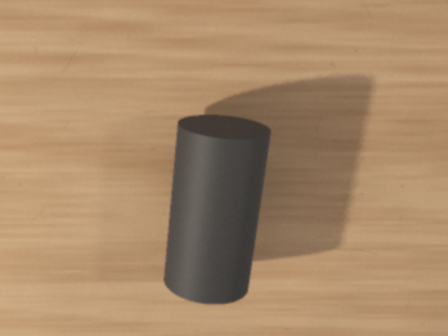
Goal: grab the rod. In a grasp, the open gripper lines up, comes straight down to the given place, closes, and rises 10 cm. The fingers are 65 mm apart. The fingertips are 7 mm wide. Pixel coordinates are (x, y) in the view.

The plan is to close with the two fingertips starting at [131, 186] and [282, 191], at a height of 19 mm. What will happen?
It's held firmly, and lifts cleanly.
